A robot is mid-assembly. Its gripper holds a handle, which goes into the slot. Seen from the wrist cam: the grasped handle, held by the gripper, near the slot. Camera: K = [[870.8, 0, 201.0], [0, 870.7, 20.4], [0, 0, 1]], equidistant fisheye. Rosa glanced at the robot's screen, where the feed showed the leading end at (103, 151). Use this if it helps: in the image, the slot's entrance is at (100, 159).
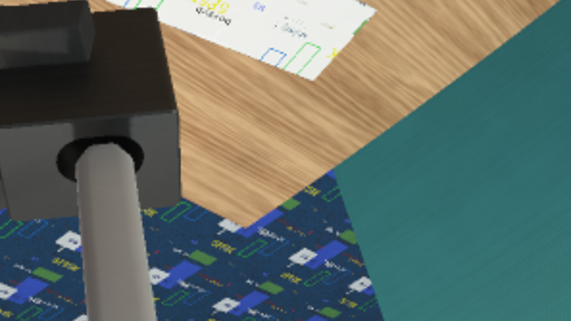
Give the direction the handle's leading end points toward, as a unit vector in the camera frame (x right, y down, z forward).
[-0.16, -0.55, 0.82]
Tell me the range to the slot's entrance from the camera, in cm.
17.5 cm
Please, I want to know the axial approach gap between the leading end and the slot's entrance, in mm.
0.8
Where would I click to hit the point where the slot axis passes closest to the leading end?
(100, 162)
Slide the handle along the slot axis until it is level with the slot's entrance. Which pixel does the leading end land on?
(102, 148)
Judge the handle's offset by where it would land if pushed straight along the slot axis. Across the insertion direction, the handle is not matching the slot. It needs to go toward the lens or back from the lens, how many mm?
Back from the lens, 3.0 mm.
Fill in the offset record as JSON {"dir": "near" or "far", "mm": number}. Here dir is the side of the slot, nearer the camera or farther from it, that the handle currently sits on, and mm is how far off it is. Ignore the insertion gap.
{"dir": "near", "mm": 3.0}
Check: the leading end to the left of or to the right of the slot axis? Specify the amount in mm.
0.7 mm right
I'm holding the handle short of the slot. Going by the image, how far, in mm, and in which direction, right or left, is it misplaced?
0.7 mm, right
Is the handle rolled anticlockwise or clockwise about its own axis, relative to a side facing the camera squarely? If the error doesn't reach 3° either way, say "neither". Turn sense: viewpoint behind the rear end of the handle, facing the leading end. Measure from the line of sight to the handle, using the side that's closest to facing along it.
neither
